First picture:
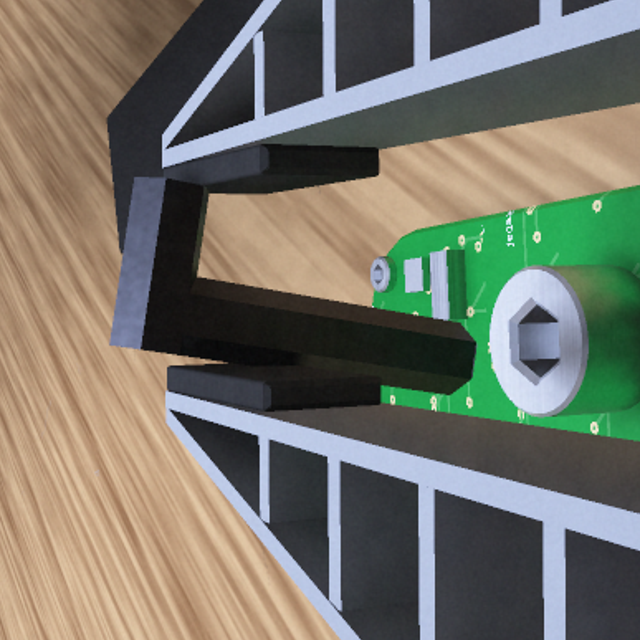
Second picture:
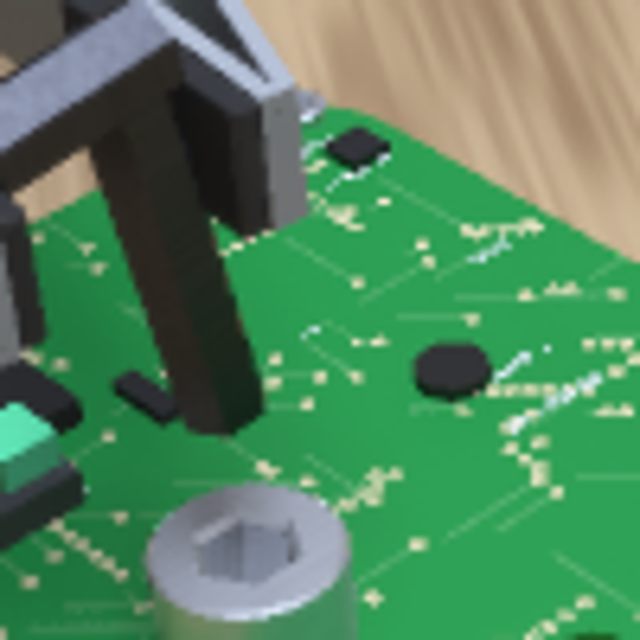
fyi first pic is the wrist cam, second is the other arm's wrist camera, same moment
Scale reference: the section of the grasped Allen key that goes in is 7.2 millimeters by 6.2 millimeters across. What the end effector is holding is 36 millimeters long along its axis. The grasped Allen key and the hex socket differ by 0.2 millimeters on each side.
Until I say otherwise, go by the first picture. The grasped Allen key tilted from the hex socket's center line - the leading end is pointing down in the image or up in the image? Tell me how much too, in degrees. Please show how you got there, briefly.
Leading end at [458, 359]
30 mm back along its center line: [174, 313]
If it were straight, that would be at [172, 372]
The difference has a component of 58.6 px up in the image
At about 11.33 px/mm, that's 58.6 / 11.33 = 5.2 mm
Its tail end leans asin(5.2 / 30) = 10° that way, so its leading end points down in the image
So: Down, 10 degrees
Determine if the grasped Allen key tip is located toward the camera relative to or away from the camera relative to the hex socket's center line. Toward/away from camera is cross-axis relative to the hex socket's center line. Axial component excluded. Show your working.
The first picture: leading end at [458, 359], hex socket at [533, 341]
The second picture: leading end at [225, 409], hex socket at [246, 546]
Let g be the gap along the axis, d the offset away from the first picture's camera, and s the offset downward in the first picture
s ≈ 1.5 mm
In the first picture it looks 7.1 mm out along the axis: 0.79 g + 0.62 d = 7.1
In the second picture it looks 10.3 mm out along the axis: 0.76 g - 0.53 d + 0.37 s = 10.3
Solving: g = 11.0 mm, d = -2.6 mm
So: Toward
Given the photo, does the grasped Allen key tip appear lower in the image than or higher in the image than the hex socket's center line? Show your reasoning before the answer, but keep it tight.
Leading end at [458, 359], hex socket at [533, 341]
Gap along the axis ≈ 11.0 mm
Pushed straight in, it lands at [550, 355]
Its miss has a component of 14.7 px down in the image
Scale that way ≈ 9.83 px/mm
Offset = 14.7 / 9.83 = 1.5 mm
So: Lower
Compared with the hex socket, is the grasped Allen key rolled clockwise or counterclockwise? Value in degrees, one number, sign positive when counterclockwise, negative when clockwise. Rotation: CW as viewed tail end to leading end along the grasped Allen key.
-4
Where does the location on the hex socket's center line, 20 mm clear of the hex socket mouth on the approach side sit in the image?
[364, 348]
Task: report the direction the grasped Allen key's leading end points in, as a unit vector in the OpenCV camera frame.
[0.92, 0.15, 0.37]
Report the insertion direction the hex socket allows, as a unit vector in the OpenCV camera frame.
[0.93, -0.02, 0.38]
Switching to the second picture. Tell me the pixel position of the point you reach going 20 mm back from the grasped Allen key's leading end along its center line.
[157, 206]
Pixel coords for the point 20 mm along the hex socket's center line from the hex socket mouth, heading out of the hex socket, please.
[219, 333]
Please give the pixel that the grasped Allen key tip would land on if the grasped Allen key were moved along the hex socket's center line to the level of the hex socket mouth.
[240, 522]
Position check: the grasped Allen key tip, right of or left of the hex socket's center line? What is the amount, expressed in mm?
Left, 0.2 mm
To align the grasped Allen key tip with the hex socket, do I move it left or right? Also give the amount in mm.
Right, 0.2 mm
